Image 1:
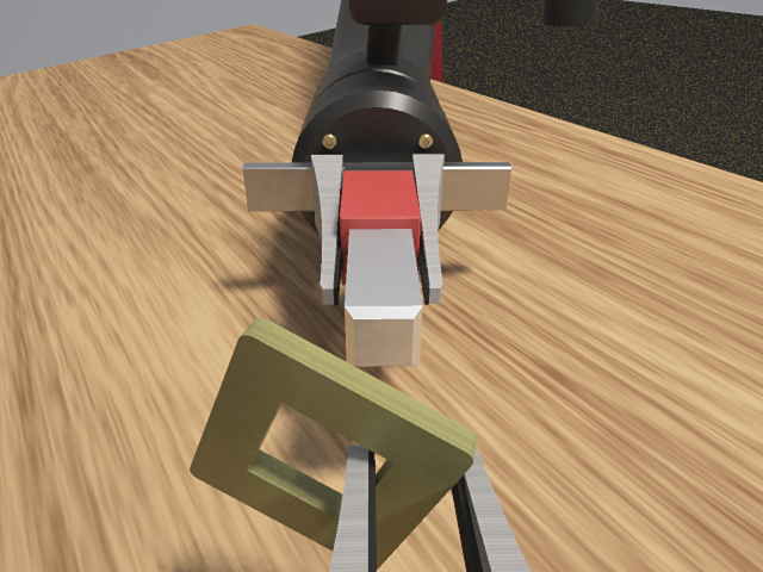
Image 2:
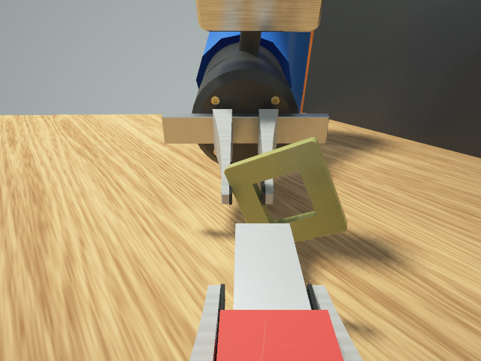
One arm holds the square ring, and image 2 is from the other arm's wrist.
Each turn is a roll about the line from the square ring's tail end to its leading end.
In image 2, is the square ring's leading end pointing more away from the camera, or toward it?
Toward
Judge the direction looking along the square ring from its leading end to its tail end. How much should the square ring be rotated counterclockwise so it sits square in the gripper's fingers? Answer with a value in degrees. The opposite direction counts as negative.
-24
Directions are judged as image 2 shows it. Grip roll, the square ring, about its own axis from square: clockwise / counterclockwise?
Counterclockwise
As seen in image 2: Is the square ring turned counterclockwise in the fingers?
Yes
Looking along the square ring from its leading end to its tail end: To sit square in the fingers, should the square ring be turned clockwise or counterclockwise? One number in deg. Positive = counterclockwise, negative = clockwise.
-24
